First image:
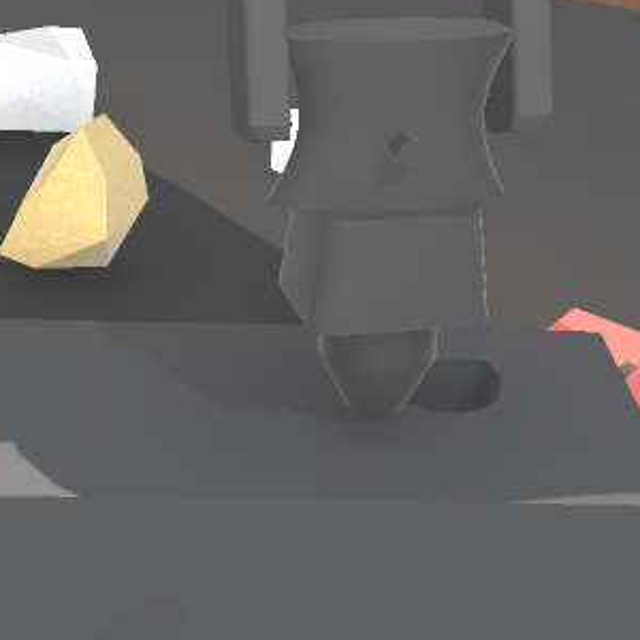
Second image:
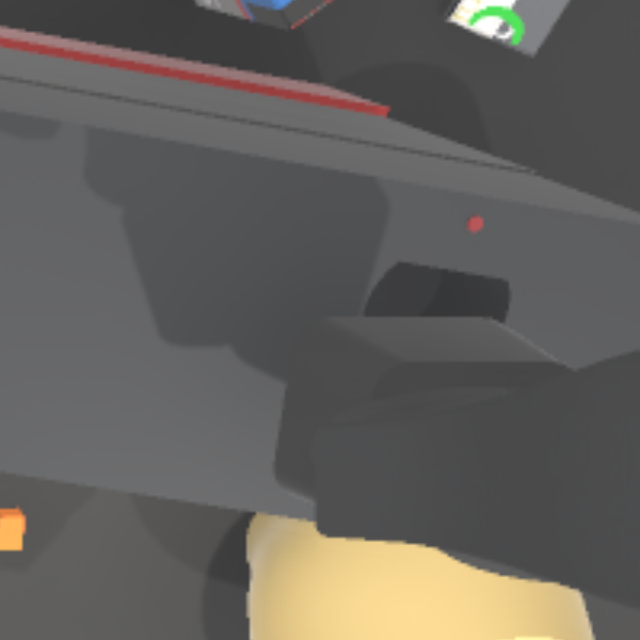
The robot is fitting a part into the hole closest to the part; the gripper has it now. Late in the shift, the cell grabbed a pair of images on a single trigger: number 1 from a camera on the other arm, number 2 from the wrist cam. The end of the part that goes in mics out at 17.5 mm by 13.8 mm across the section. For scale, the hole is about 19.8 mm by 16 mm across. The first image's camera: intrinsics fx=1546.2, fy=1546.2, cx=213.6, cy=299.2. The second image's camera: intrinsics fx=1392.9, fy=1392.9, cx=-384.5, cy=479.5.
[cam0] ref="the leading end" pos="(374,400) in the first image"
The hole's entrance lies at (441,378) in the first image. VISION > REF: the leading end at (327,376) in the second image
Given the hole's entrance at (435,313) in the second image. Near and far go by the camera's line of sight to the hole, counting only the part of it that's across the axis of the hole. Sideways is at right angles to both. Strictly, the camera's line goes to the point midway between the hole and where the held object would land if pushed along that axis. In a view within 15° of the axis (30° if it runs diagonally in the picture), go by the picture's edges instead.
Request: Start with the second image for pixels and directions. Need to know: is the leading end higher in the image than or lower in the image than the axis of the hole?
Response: lower

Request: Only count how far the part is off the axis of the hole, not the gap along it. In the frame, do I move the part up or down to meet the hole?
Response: up

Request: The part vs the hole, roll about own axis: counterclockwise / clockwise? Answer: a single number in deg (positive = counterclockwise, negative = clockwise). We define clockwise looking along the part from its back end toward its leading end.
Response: +10

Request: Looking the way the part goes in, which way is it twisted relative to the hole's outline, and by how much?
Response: Counterclockwise, 10°

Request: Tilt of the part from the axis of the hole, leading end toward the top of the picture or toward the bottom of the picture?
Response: down

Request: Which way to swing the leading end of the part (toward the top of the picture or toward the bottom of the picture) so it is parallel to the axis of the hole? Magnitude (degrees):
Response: up, 5°

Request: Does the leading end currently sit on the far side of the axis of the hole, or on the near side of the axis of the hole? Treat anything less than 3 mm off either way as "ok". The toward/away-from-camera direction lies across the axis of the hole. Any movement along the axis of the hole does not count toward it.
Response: near side

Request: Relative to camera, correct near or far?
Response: Far

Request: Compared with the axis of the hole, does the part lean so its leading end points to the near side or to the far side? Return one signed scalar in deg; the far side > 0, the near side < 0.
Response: +4
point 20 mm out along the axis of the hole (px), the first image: (456,268)
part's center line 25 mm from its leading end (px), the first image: (383,247)
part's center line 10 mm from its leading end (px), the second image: (363,395)
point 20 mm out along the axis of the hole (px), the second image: (521,363)
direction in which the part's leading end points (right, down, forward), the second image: [0.01, -0.31, 0.95]
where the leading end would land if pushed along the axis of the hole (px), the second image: (319,370)
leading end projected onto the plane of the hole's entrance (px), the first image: (372,413)
